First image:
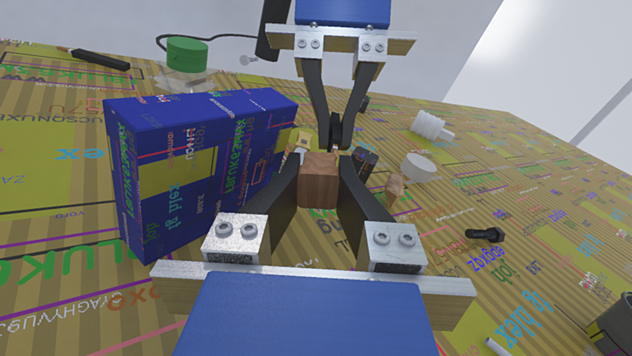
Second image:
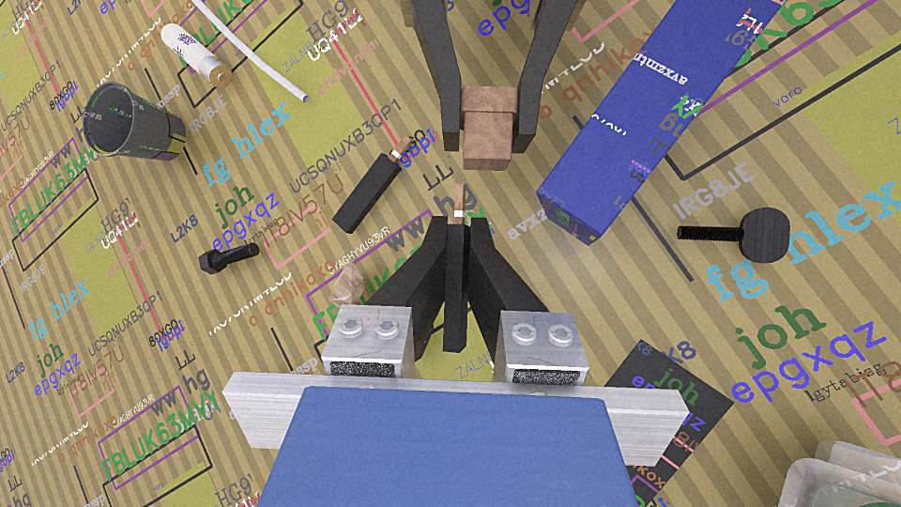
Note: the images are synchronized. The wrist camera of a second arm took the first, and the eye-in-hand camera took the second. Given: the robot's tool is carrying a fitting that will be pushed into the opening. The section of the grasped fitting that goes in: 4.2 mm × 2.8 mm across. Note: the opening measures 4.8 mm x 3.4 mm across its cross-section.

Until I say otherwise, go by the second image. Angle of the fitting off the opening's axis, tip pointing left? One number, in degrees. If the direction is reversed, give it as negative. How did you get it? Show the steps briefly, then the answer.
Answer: Tip at [460, 185]
50 mm back along its center line: [455, 323]
If it were straight, that would be at [455, 323]
The difference has a component of 0.0 px right
At about 2.76 px/mm, that's 0.0 / 2.76 = 0.0 mm
Its tail end leans asin(0.0 / 50) = 0° that way
Answer: 0

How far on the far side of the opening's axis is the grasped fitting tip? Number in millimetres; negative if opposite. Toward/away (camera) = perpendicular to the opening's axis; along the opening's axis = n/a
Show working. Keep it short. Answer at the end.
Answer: The second image: tip at [460, 185], opening at [485, 164]
The first image: tip at [334, 159], opening at [319, 166]
Let g be the gap along the axis, d the offset away from the second image's camera, and s the offset to the right in the second image
s ≈ -8.7 mm
In the second image it looks 7.3 mm out along the axis: 0.97 g + 0.24 d + 0.01 s = 7.3
In the first image it looks 4.5 mm out along the axis: 0.53 g - 0.85 d + 0.03 s = 4.5
Solving: g = 7.8 mm, d = -0.7 mm
Answer: -0.7

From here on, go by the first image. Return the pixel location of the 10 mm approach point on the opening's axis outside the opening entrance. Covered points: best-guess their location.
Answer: [319, 157]

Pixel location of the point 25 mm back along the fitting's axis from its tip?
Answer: [334, 139]

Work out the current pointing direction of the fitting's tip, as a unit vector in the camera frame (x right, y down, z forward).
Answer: [-0.04, 0.57, -0.82]

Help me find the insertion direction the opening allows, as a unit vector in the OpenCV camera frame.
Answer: [-0.04, 0.57, -0.82]

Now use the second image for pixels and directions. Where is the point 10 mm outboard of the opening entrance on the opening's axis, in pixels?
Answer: [484, 192]

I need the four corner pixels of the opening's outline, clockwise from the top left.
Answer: [481, 163], [490, 163], [489, 166], [480, 166]

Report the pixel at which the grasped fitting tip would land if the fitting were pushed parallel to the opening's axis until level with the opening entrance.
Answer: [461, 163]

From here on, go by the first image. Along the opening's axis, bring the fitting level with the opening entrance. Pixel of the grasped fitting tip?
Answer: [334, 166]
